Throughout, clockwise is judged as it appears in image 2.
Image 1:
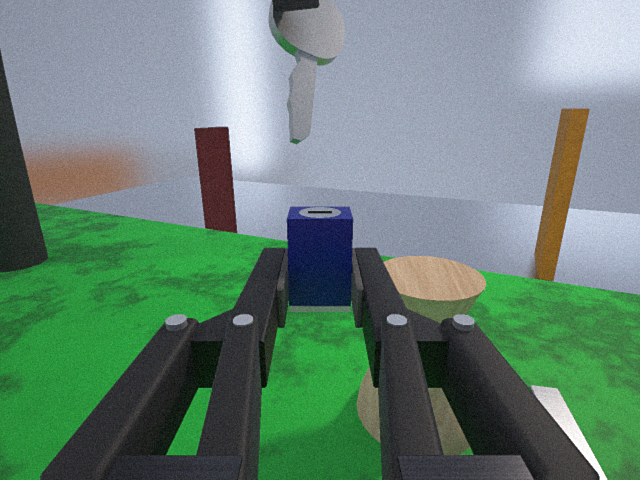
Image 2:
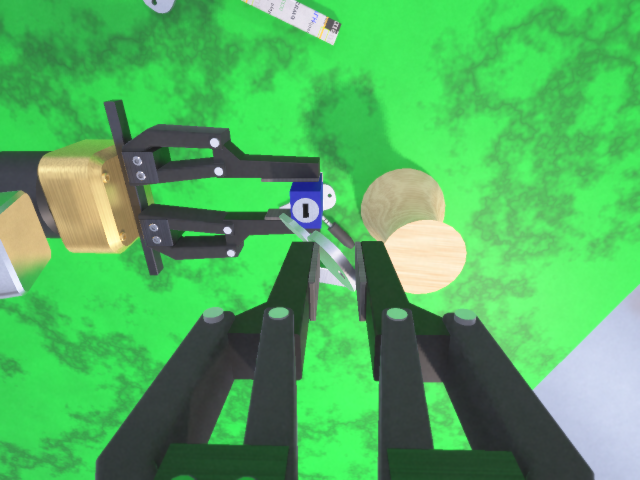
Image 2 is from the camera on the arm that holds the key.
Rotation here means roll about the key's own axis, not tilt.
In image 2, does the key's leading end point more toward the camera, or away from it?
away
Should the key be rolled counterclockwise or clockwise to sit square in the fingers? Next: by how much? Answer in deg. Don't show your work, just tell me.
25° clockwise
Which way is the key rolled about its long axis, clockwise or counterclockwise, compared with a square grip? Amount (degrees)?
25° counterclockwise
